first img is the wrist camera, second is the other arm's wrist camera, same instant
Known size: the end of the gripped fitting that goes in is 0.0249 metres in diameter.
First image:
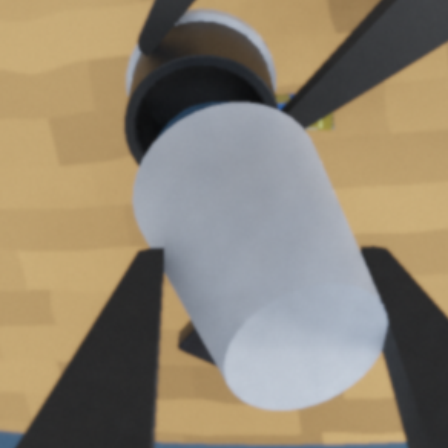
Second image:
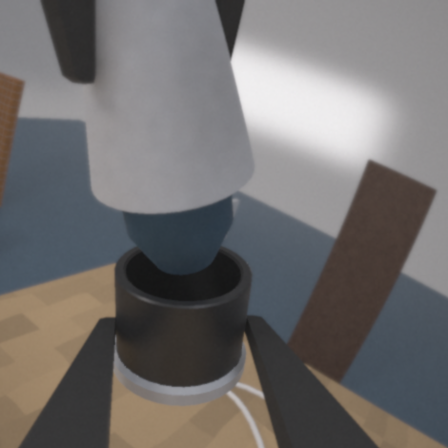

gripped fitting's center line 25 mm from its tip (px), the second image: (170, 161)
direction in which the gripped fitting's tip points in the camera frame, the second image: [0.17, 0.84, 0.52]
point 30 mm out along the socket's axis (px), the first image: (204, 201)
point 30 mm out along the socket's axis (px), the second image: (189, 147)
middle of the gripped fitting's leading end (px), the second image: (184, 255)
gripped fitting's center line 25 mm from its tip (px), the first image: (232, 197)
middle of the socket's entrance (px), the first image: (202, 129)
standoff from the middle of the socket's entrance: 3.3 mm
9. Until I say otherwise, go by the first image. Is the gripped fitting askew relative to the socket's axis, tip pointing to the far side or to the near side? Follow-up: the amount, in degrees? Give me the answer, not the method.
near side, 1°
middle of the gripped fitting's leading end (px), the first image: (201, 136)
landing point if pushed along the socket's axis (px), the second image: (183, 267)
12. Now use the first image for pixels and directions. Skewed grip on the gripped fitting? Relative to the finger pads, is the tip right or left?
left
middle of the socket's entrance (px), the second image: (183, 267)
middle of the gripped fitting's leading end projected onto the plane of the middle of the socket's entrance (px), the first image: (201, 129)
